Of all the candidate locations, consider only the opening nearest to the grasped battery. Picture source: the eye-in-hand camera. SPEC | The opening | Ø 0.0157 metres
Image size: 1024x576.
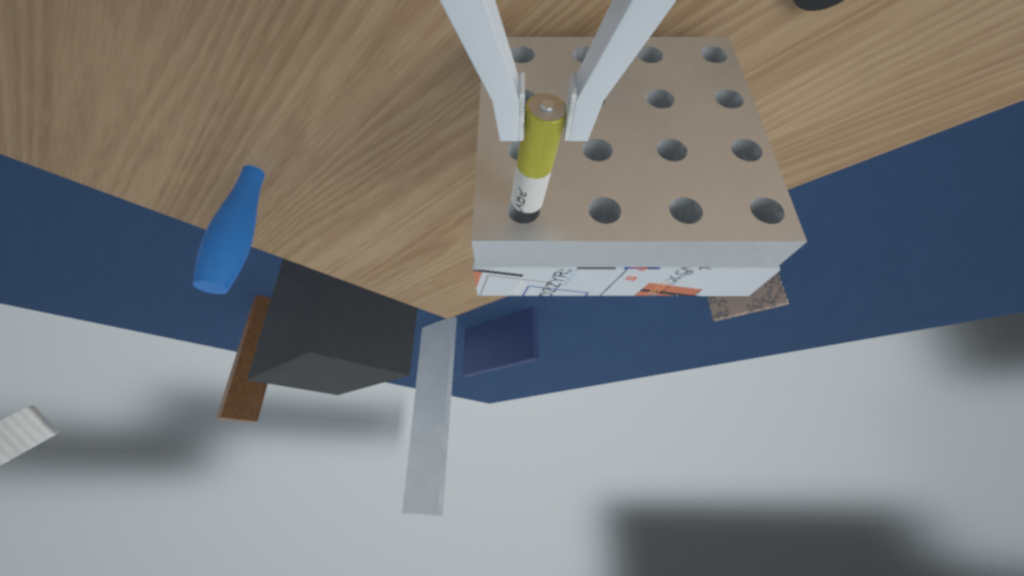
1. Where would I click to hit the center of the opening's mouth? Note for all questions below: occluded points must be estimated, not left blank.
(523, 210)
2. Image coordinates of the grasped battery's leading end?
(526, 200)
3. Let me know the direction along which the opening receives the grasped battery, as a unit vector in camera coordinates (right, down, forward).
[0.00, 0.45, 0.90]
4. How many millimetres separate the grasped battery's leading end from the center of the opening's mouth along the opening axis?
10.3 mm
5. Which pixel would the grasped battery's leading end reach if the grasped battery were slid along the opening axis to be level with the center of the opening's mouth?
(526, 214)
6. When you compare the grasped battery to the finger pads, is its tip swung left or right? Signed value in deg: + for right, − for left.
-6
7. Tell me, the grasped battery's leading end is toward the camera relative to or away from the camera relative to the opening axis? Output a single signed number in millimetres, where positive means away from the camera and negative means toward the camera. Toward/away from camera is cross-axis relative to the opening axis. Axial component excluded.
-2.6
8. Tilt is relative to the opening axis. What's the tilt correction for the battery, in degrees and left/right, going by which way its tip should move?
6° right
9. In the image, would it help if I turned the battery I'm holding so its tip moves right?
Yes
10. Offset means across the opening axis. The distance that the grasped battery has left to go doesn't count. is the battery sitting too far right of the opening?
yes
